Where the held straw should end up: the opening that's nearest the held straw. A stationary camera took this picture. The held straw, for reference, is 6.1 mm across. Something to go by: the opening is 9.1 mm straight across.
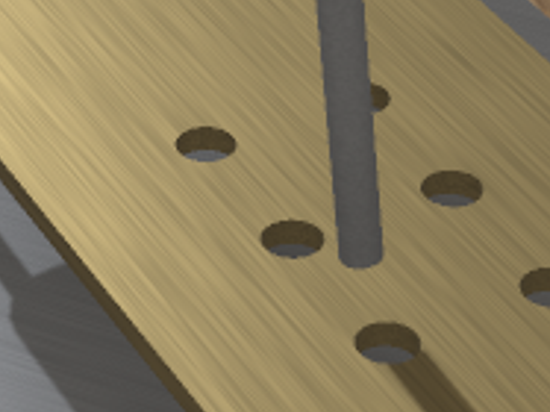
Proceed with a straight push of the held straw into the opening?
Not yet. Tilt the held straw's top 6° right, pivoting on its tip. Shift the held straw 4 mm right and 7 mm towards the camera. Then slide it straight in.
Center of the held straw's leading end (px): [361, 255]
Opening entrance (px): [387, 342]
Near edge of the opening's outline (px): [386, 364]
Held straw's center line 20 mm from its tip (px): [350, 132]
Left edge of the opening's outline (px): [353, 341]
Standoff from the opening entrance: 9 mm
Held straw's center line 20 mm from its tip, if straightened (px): [366, 134]
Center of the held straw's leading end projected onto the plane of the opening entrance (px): [359, 308]
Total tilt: 6°
